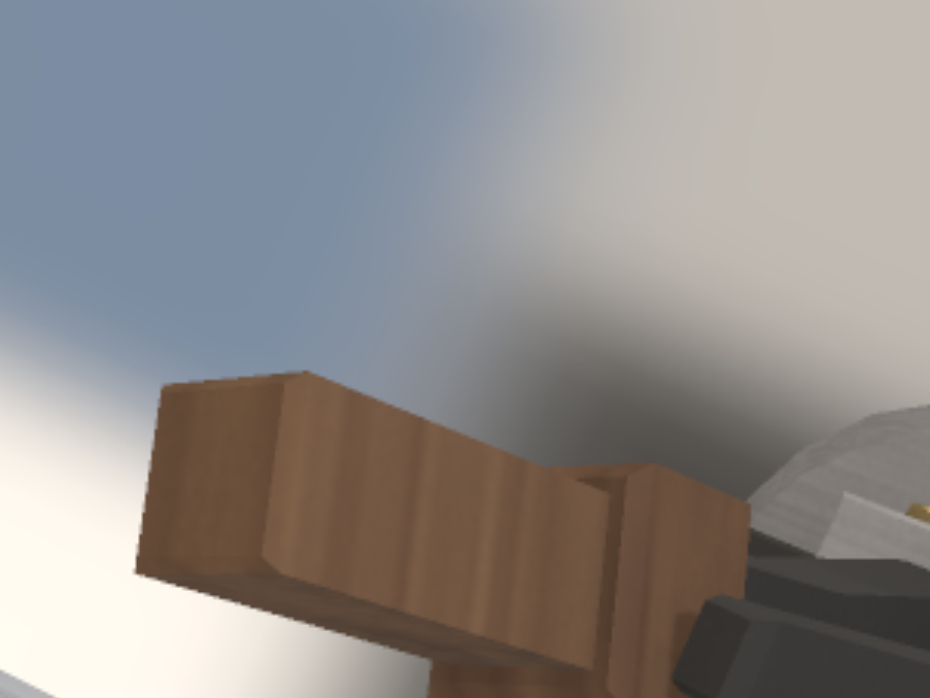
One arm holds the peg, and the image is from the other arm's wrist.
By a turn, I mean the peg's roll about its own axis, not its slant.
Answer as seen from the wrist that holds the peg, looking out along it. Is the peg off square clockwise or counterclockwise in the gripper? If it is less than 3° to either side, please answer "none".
clockwise

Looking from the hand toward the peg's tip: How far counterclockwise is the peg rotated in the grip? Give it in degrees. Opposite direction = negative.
-21

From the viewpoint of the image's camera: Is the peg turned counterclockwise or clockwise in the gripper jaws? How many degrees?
counterclockwise, 21°

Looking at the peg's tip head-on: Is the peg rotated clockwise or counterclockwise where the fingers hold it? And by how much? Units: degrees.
counterclockwise, 21°

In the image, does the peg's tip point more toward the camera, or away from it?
toward
